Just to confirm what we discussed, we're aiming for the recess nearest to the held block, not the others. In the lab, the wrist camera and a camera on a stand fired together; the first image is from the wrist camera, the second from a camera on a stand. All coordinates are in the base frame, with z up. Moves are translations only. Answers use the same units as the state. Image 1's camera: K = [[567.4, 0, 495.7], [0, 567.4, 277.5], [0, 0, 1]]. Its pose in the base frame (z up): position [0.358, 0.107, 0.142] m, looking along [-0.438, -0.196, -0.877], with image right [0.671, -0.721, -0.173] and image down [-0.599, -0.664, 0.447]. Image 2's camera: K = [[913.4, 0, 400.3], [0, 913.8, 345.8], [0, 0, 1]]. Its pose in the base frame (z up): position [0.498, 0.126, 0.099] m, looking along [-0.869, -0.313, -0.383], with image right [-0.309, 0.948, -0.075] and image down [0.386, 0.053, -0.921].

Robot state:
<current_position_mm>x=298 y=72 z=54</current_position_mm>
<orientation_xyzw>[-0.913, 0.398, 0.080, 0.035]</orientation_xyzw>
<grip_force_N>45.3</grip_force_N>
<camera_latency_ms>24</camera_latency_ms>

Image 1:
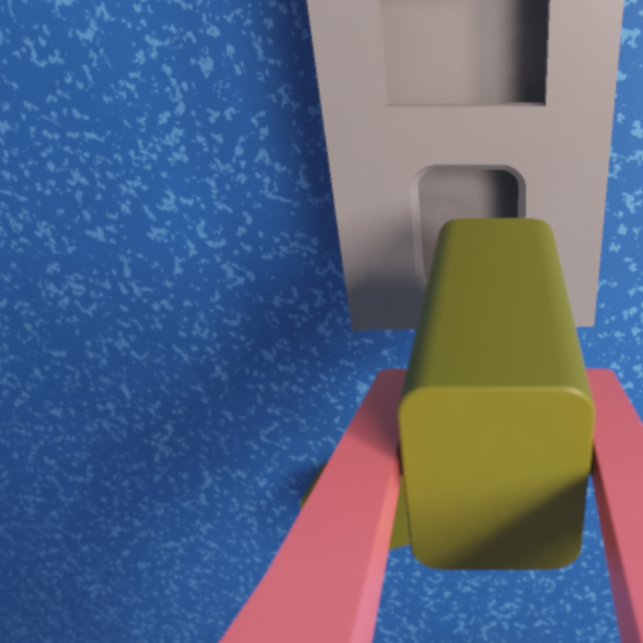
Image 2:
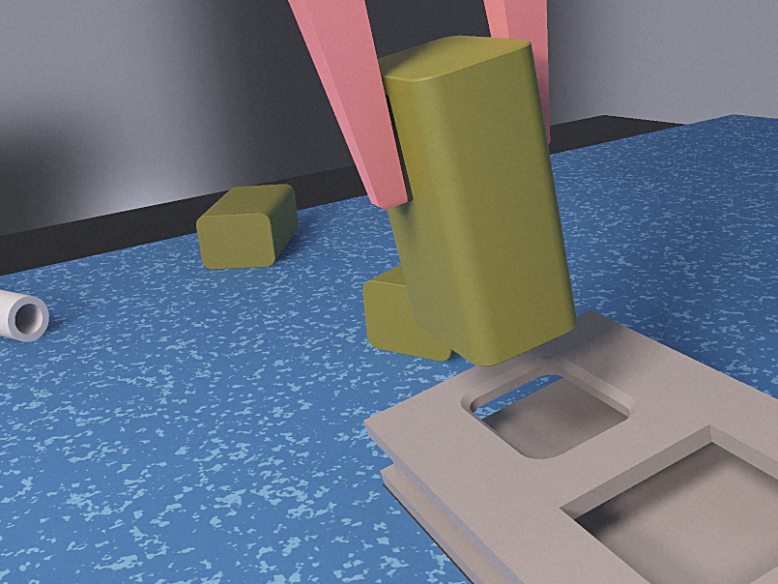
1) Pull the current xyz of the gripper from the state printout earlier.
x=298 y=72 z=54

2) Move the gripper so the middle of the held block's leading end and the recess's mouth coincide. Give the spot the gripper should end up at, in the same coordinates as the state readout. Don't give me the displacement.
x=292 y=83 z=30

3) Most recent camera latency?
24 ms

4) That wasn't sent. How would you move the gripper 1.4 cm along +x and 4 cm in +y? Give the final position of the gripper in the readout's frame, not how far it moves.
x=312 y=112 z=54
